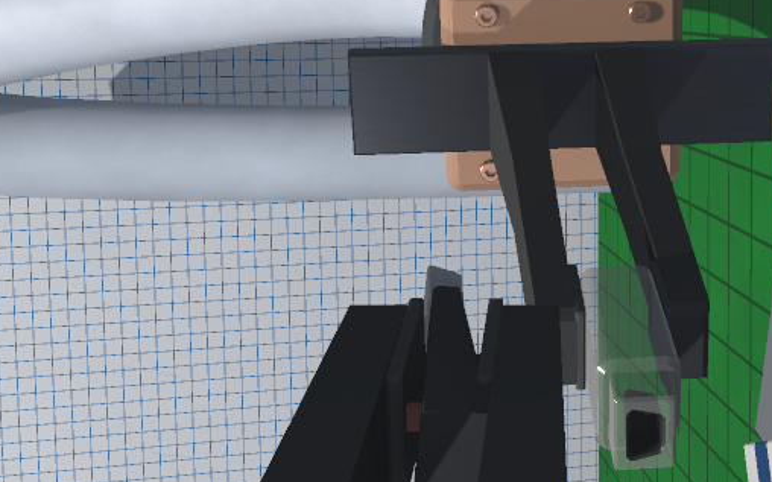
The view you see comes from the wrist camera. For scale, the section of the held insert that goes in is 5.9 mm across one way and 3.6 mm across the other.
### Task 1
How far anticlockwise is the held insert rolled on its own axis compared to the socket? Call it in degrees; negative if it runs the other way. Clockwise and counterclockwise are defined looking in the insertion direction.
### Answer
-8

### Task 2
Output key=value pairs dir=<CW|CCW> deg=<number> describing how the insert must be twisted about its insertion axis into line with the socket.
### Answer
dir=CCW deg=8

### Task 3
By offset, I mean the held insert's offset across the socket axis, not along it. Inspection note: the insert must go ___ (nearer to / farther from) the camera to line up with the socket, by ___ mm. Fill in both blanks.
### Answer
Farther from, 25 mm
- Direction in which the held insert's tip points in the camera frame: [-0.14, -0.25, 0.96]
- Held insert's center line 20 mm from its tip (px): [446, 386]

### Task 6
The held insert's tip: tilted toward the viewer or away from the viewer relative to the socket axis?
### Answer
Away
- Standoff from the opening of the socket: 8 mm
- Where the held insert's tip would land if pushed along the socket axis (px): [444, 257]
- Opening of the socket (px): [645, 434]
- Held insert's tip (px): [442, 291]

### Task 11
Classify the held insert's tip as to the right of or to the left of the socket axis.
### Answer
Left
